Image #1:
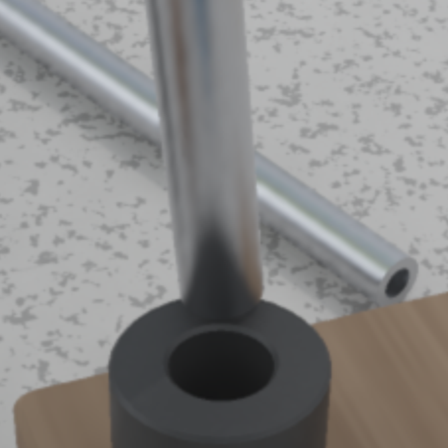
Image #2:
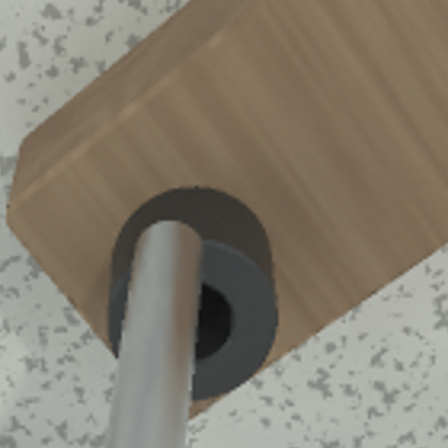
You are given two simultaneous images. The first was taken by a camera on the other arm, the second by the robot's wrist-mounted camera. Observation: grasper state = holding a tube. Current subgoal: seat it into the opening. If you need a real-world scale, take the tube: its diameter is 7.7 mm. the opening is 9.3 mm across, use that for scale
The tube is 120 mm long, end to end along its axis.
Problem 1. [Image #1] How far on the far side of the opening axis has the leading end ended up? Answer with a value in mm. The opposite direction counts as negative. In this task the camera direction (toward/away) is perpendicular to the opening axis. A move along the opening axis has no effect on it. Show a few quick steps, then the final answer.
Image #1: leading end at [222, 289], opening at [221, 361]
Image #2: leading end at [169, 253], opening at [192, 324]
Let g be the gap along the axis, d the offset away from image #1's camera, and s the offset to the right in image #1
s ≈ -0.1 mm
In image #1 it looks 6.6 mm out along the axis: 0.73 g + 0.68 d = 6.6
In image #2 it looks -7.6 mm out along the axis: 0.41 g - 0.88 d - 0.23 s = -7.6
Solving: g = 0.7 mm, d = 9.0 mm
=> 9.0

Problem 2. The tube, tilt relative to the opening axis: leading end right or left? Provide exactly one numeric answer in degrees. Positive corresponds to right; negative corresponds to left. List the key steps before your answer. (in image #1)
Leading end at [222, 289]
30 mm back along its center line: [196, 20]
If it were straight, that would be at [226, 7]
The difference has a component of 30.3 px left
At about 12.72 px/mm, that's 30.3 / 12.72 = 2.4 mm
Its back end leans asin(2.4 / 30) = 5° that way, so its leading end points right
=> 5

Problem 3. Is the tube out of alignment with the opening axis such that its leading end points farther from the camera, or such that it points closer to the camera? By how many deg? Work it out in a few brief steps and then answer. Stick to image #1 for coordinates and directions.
If it were straight, the tube would be seen about 50° from end-on
It's seen about 46° from end-on
Its back end leans 50 - 46 = 4° closer to the camera, so its leading end points farther from the camera
=> 4° farther

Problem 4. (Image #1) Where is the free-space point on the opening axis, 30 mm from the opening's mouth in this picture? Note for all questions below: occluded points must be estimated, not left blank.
[226, 76]

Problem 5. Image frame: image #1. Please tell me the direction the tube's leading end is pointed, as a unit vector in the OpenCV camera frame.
[-0.08, 0.72, 0.69]

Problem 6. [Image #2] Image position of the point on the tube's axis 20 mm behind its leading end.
[157, 348]

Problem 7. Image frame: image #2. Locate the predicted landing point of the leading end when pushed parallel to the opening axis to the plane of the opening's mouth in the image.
[169, 251]

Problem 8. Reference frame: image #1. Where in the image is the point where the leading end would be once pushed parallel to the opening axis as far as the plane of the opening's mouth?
[221, 295]
